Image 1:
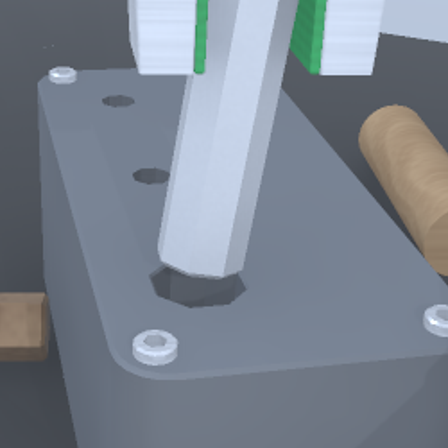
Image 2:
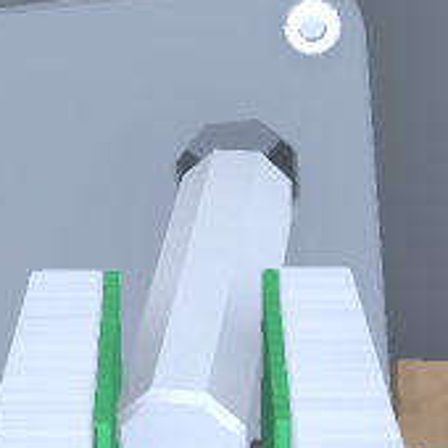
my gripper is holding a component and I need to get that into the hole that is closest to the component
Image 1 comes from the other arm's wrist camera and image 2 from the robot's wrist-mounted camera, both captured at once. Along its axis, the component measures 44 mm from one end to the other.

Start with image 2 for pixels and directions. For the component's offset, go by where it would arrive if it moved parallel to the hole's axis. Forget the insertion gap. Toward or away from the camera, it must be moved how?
Toward the camera
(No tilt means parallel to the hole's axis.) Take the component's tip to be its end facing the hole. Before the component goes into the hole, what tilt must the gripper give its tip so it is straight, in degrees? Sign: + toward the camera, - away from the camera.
-7°
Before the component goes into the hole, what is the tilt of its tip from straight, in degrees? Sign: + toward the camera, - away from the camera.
+7°
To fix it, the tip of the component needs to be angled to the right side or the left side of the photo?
It needs to be angled to the left side.
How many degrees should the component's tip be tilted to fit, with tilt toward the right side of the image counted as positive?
-9°
